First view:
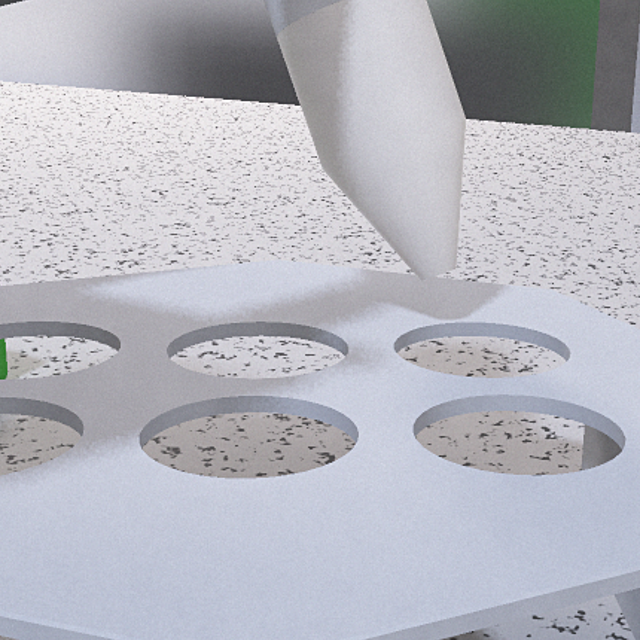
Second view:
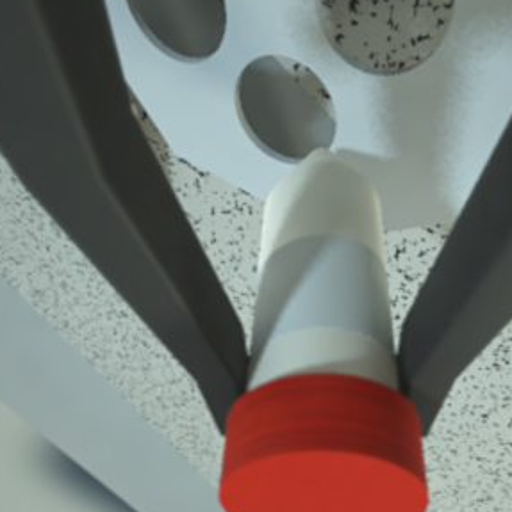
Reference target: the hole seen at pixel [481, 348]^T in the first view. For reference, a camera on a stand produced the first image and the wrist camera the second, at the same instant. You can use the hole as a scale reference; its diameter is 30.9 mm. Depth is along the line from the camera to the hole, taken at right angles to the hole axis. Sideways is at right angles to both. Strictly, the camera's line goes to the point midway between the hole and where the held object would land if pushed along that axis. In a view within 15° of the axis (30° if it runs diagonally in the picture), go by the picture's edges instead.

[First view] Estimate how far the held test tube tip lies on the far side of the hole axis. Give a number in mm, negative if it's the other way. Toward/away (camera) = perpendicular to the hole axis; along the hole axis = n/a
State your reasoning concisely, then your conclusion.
The first view: tip at (438, 274), hole at (481, 348)
The second view: tip at (321, 160), hole at (284, 114)
Let g be the gap along the axis, d the offset away from the first view's camera, and s the offset to the right in the first view
s ≈ -8.3 mm
In the first view it looks 13.1 mm out along the axis: 0.95 g + 0.31 d + 0.01 s = 13.1
In the second view it looks 14.7 mm across the axis (right is positive): 0.98 d - 0.18 s = 14.7
Solving: g = 9.5 mm, d = 13.5 mm
=> 13.5
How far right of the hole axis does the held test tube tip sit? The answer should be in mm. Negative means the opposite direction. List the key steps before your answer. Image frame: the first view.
Tip at (438, 274), hole at (481, 348)
Gap along the axis ≈ 9.4 mm
Pushed straight in, it lands at (436, 323)
Its miss has a component of 46.2 px left
Scale that way ≈ 5.56 px/mm
Offset = 46.2 / 5.56 = 8.3 mm
=> -8.3
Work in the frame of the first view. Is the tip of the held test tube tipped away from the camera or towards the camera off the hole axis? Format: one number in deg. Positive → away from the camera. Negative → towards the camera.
-13
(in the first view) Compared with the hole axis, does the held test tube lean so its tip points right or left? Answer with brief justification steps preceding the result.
Tip at (438, 274)
30 mm back along its center line: (384, 117)
If it were straight, that would be at (444, 108)
The difference has a component of 60.7 px left
At about 5.62 px/mm, that's 60.7 / 5.62 = 10.8 mm
Its rear end leans asin(10.8 / 30) = 21° that way, so its tip points right
=> right
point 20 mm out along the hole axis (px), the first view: (487, 236)
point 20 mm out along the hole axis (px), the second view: (250, 158)
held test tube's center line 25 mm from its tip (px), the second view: (321, 218)
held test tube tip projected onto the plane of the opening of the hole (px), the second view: (335, 139)
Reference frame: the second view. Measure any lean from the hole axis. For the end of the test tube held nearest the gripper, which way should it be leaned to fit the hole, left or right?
left
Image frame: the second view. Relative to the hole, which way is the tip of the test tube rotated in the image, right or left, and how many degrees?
Left, 17 degrees
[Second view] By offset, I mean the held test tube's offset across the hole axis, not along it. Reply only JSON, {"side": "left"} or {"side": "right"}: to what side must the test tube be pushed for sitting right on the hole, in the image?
{"side": "left"}
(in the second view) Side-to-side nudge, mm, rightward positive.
-15.1 mm
